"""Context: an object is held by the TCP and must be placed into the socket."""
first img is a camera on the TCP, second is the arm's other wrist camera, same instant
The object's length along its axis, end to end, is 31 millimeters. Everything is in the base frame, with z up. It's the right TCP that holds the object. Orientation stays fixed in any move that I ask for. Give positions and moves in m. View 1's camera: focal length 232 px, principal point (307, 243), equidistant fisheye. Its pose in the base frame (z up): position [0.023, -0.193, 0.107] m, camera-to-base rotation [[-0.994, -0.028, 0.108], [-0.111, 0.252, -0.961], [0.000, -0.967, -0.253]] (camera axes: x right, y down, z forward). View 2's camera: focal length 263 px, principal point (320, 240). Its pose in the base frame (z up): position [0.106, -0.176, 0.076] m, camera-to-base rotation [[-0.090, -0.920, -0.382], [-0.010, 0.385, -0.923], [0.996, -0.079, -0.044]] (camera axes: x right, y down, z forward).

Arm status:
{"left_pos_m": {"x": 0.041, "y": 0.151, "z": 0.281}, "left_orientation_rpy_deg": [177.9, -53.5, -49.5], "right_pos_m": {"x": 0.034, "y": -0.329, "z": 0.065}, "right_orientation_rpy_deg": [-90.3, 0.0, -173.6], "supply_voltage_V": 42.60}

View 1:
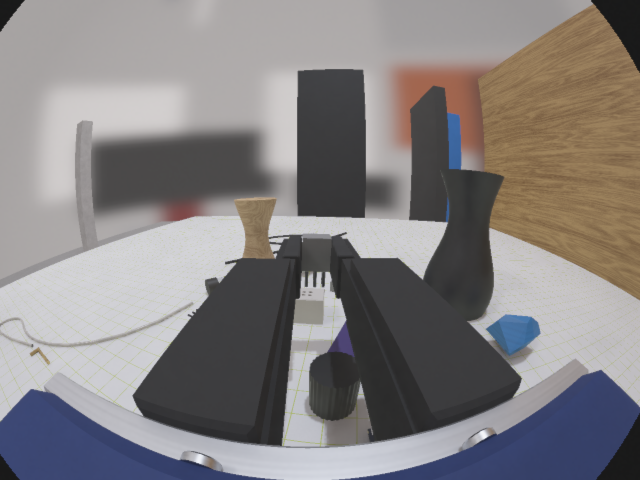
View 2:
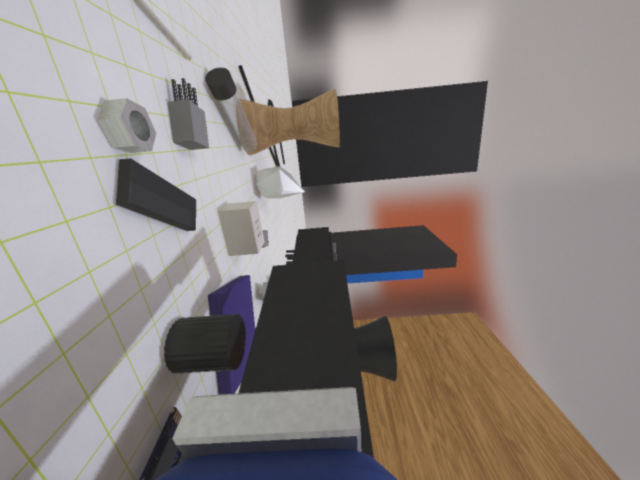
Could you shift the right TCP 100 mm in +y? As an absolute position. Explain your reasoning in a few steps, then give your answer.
Now at {"x": 0.034, "y": -0.329, "z": 0.065}
Move by {"x": 0.000, "y": 0.100, "z": 0.000}
x: 0.034 + 0.000 = 0.034
y: -0.329 + 0.100 = -0.229
z: 0.065 + 0.000 = 0.065
Answer: {"x": 0.034, "y": -0.229, "z": 0.065}
